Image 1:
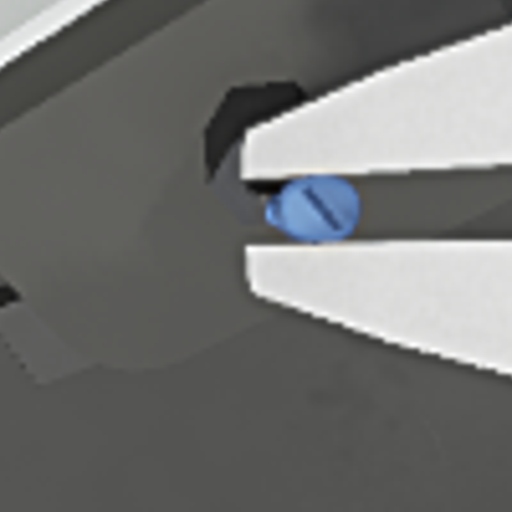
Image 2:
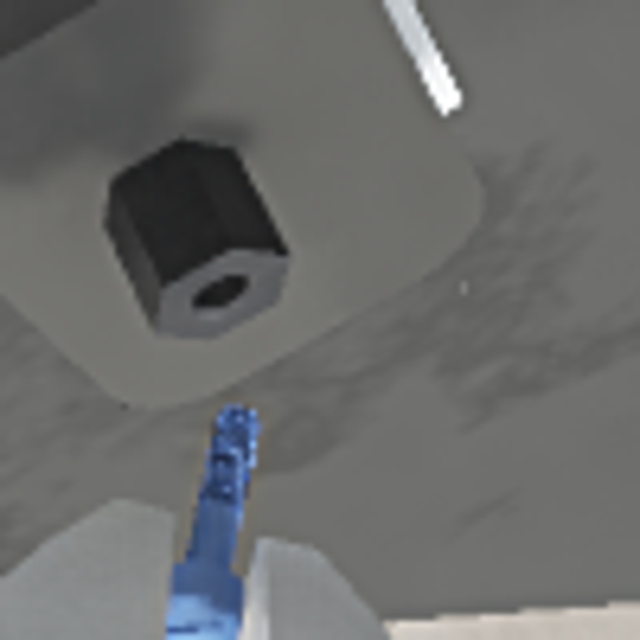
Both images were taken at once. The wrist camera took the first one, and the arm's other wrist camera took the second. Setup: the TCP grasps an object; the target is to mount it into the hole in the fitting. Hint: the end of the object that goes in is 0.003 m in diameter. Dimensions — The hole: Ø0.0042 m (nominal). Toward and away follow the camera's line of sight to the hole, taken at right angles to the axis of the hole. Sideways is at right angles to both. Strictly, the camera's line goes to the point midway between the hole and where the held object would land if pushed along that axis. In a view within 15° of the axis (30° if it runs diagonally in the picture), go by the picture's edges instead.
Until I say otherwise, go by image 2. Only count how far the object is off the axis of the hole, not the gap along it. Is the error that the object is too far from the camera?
No
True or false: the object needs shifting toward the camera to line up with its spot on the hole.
False
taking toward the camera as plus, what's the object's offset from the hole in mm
+1.5 mm
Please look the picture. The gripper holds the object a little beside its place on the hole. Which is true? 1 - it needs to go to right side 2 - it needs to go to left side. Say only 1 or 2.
1
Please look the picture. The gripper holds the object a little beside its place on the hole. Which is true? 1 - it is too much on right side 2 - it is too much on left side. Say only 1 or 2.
2
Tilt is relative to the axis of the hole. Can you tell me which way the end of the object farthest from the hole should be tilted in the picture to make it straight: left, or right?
Right
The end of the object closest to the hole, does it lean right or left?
It leans right.
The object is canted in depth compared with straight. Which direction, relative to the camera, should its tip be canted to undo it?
Toward the camera
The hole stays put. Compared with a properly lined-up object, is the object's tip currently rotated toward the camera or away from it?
The tip is rotated 21° away from the camera.
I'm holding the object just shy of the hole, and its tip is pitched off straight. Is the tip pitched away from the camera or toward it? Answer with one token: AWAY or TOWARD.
AWAY
